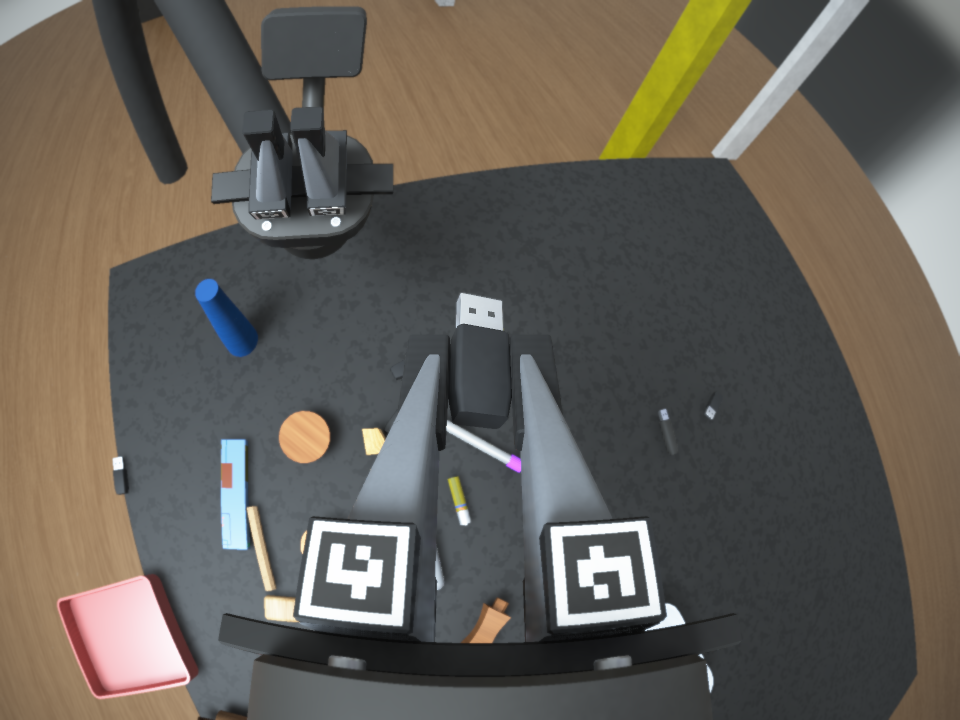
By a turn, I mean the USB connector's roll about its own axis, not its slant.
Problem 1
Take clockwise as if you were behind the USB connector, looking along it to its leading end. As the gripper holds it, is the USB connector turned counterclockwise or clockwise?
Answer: Clockwise
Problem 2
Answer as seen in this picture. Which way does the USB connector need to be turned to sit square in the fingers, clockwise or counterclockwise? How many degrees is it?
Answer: Counterclockwise, 17°
